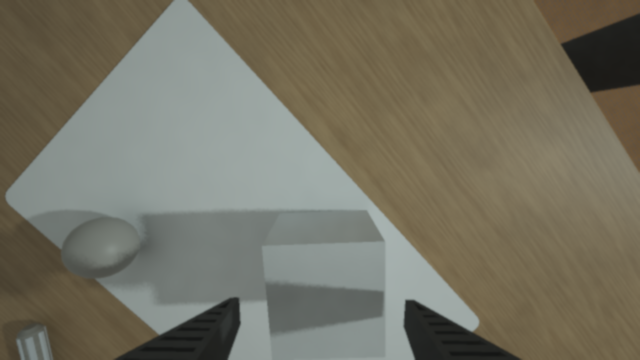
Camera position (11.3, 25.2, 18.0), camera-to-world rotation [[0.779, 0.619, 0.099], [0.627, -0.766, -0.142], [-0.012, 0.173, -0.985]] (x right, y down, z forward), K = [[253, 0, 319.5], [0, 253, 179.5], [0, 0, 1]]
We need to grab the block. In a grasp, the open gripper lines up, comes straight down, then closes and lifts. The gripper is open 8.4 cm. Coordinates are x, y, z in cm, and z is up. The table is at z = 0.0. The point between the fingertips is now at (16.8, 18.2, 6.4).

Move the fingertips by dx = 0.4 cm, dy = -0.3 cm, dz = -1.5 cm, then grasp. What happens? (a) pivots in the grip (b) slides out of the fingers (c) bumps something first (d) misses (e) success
e

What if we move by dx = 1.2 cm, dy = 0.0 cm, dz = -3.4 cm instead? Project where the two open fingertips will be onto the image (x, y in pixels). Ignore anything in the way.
(271, 285) and (400, 286)

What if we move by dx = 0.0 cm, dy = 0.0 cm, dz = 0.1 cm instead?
(239, 311) and (404, 314)

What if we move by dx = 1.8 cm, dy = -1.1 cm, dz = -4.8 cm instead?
(272, 289) and (390, 291)

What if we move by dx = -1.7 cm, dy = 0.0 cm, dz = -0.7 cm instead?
(218, 283) and (375, 285)

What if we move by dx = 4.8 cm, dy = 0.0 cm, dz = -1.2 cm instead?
(314, 343) and (459, 345)

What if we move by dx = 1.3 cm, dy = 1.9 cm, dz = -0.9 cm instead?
(285, 288) and (440, 289)

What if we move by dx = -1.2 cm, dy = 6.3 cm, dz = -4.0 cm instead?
(303, 187) and (437, 188)

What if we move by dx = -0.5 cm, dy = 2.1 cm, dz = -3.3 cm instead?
(269, 247) and (404, 248)
